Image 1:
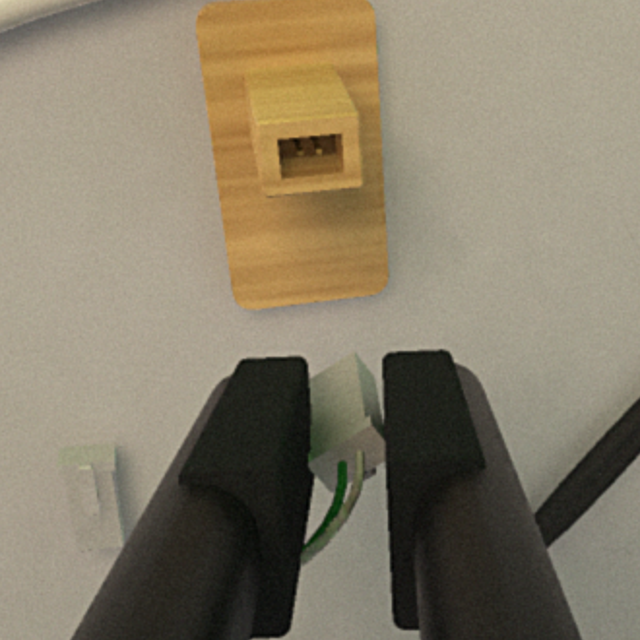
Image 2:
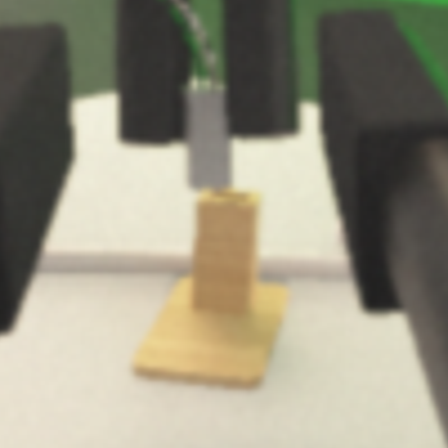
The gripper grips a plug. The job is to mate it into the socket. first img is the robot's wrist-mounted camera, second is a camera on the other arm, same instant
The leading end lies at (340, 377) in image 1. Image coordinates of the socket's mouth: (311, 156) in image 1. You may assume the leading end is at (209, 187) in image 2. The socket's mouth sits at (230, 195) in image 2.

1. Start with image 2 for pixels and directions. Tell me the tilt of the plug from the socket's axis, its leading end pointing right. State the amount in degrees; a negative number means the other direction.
4
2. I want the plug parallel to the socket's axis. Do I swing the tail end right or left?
Right
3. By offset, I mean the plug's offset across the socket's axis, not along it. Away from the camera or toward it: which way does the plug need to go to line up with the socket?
away
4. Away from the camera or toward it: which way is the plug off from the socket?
toward
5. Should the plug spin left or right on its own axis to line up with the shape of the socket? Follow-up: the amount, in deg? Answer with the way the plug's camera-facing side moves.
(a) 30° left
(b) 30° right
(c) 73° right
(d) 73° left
a
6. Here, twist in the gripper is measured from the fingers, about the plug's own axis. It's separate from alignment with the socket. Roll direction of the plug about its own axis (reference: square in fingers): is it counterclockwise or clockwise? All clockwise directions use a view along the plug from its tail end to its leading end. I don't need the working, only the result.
Counterclockwise
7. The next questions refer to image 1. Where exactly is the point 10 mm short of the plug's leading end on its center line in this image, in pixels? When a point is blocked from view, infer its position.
(345, 416)
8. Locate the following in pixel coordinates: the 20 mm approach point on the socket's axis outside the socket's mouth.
(331, 214)
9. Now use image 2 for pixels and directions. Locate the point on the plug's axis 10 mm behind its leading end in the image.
(208, 137)
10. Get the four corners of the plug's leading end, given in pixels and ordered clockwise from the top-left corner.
(185, 186), (224, 182), (233, 188), (193, 192)
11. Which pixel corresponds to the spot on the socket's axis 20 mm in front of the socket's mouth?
(235, 106)
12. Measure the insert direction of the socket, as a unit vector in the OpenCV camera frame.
[-0.06, 0.99, 0.16]
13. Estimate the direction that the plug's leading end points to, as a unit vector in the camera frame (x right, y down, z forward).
[0.01, 0.99, 0.13]
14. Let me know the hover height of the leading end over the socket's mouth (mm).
10.1
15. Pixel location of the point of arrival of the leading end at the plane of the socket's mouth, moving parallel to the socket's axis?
(206, 236)
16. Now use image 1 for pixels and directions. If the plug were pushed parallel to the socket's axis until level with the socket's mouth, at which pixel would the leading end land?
(330, 342)
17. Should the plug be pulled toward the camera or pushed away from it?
pulled
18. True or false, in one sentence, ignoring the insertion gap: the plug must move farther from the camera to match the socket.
False, it must not move farther from the camera.
